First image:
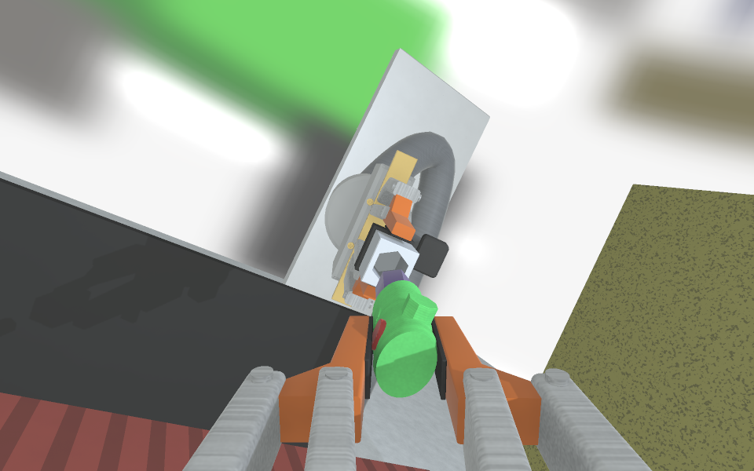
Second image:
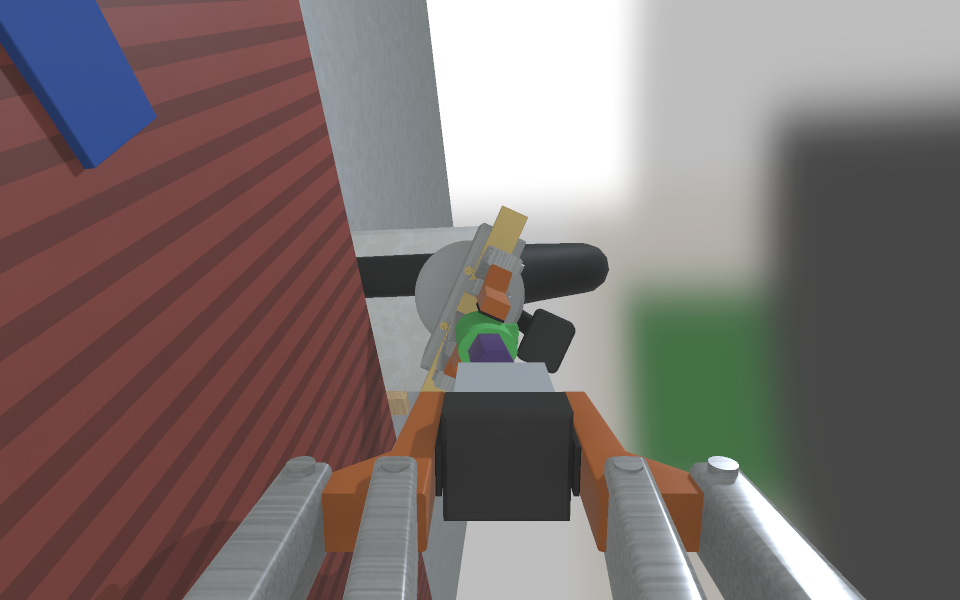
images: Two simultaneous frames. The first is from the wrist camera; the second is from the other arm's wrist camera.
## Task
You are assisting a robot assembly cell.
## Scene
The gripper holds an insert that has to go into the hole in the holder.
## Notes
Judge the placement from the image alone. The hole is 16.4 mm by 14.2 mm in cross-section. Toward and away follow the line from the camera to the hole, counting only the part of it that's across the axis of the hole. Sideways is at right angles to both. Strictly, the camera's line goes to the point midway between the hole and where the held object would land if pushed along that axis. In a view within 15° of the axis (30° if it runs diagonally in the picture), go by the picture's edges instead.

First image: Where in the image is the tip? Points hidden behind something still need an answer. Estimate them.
[393, 284]
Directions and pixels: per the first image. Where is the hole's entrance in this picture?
[390, 267]
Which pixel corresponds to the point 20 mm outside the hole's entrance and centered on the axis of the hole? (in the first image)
[395, 279]
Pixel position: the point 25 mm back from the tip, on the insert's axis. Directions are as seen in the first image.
[397, 311]
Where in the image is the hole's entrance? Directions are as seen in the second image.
[501, 398]
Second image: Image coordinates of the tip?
[495, 369]
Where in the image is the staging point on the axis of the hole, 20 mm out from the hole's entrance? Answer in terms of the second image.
[498, 372]
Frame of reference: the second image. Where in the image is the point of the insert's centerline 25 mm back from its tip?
[487, 348]
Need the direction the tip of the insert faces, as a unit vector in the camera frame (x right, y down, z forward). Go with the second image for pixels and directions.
[0.09, 0.16, -0.98]
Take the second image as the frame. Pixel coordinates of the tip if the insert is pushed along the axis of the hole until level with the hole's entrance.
[497, 403]
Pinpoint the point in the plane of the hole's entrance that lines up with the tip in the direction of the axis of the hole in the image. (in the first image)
[386, 268]
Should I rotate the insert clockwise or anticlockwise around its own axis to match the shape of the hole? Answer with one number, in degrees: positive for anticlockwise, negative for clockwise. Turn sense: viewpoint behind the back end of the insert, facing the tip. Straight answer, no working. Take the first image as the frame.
-1
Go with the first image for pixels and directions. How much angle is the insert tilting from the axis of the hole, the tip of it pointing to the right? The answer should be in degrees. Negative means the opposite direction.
5
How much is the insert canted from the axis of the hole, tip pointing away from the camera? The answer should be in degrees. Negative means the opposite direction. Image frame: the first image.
-2
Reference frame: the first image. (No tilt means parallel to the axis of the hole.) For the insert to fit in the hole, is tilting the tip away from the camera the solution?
Yes
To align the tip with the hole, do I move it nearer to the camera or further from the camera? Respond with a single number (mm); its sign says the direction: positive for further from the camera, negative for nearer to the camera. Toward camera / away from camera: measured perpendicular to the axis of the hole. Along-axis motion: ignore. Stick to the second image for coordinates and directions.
-1.4
